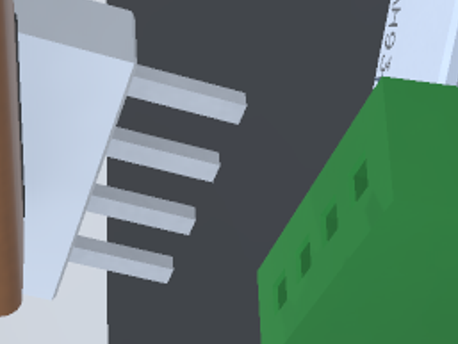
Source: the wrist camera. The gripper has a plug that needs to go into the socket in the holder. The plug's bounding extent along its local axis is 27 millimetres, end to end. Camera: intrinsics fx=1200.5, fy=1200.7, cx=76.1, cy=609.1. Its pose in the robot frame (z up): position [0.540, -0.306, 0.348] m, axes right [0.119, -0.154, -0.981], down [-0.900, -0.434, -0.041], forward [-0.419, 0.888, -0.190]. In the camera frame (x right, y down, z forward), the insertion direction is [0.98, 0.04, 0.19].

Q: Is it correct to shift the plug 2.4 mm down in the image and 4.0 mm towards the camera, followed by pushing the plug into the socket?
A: Not yet. Tilt the plug's back end 7° down in the image, pivoting on its tip. Turn it 17° clockwise, as seen from its back end. Then make that move, and slide it straight in.

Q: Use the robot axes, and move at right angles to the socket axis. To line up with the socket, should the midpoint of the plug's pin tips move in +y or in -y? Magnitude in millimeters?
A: -y, 4.2 mm

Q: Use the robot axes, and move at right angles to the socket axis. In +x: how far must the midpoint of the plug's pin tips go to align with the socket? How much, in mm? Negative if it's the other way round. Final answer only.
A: -2.0

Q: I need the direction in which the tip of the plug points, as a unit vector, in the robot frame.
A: [-0.12, -0.01, -0.99]

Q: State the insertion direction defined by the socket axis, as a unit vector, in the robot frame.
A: [0.00, 0.00, -1.00]

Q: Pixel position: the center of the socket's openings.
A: [315, 240]

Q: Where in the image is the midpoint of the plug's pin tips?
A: [203, 194]

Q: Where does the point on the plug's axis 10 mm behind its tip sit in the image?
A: [77, 164]

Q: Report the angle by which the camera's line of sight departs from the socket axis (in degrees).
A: 70°

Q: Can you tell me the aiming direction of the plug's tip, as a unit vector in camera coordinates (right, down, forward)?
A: [0.96, 0.15, 0.23]

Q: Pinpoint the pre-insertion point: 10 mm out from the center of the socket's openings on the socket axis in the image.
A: [187, 227]

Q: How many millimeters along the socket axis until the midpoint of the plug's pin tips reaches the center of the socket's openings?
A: 8.0 mm

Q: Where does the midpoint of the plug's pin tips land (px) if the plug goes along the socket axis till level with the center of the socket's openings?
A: [302, 205]

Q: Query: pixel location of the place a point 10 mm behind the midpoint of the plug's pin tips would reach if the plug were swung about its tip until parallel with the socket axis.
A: [74, 180]
